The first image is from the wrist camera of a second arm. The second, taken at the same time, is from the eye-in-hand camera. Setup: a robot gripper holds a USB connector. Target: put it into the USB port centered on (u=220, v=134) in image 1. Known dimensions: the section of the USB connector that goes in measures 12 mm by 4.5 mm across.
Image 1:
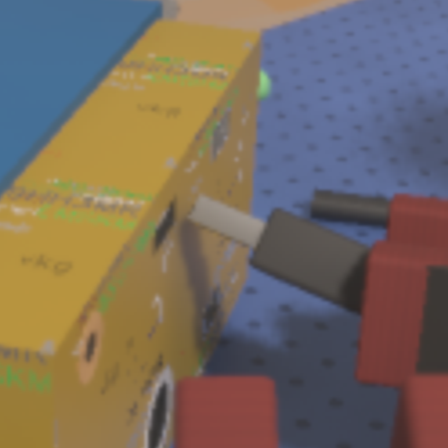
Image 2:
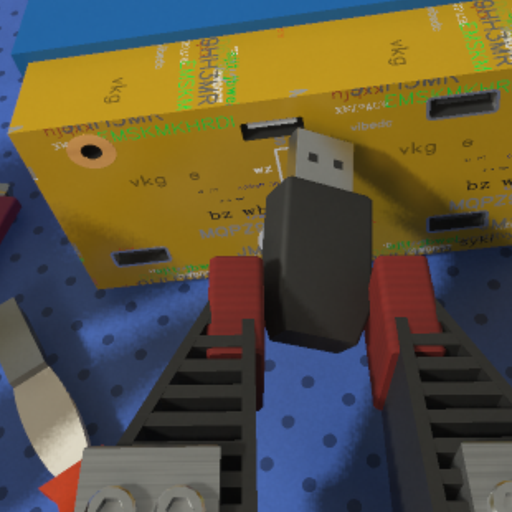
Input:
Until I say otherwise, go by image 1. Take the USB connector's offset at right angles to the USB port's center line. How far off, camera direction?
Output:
24 mm too close to the camera.
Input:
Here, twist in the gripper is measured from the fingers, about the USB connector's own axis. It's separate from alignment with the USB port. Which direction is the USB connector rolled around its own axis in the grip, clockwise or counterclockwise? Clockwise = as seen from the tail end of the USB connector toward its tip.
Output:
clockwise
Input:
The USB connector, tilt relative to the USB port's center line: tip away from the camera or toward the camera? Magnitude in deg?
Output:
away, 1°
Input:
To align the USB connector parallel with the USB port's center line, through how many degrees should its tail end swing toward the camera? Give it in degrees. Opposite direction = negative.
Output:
-1
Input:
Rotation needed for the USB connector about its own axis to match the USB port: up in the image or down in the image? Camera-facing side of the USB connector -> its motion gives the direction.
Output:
down
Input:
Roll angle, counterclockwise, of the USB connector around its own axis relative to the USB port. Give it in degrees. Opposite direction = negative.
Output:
-33
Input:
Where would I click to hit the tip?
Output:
(199, 210)
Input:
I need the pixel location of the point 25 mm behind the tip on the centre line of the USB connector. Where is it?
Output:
(343, 272)
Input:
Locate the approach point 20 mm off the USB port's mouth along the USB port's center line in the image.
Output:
(332, 149)
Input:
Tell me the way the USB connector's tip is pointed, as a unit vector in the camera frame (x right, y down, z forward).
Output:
[-0.90, -0.39, 0.19]
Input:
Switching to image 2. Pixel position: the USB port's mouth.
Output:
(462, 105)
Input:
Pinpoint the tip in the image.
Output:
(321, 140)
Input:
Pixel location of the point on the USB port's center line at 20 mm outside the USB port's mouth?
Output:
(486, 185)
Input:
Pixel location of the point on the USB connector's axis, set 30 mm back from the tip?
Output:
(315, 290)
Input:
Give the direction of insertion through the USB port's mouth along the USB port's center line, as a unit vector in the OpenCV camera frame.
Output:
[-0.02, -0.73, 0.69]
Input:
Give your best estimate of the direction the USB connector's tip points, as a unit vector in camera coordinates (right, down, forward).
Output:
[0.07, -0.87, 0.50]
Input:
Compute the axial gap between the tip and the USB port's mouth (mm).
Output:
3 mm
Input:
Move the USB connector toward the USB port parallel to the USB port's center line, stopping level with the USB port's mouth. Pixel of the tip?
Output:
(320, 128)
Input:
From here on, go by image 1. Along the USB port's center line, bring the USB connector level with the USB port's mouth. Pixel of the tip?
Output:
(180, 207)
